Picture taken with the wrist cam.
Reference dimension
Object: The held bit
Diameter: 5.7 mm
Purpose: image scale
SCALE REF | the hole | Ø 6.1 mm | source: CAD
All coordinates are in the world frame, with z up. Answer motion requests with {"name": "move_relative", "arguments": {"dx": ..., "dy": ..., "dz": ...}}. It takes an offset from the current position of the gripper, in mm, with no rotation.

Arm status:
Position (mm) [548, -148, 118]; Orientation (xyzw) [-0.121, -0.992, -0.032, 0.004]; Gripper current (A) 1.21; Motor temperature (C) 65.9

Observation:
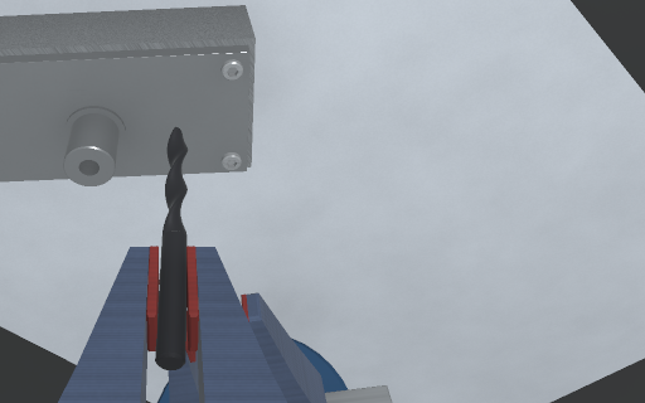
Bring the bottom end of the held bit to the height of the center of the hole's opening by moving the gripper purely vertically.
{"name": "move_relative", "arguments": {"dx": 0, "dy": 0, "dz": -5}}
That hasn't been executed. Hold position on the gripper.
{"name": "move_relative", "arguments": {"dx": 0, "dy": 0, "dz": 0}}
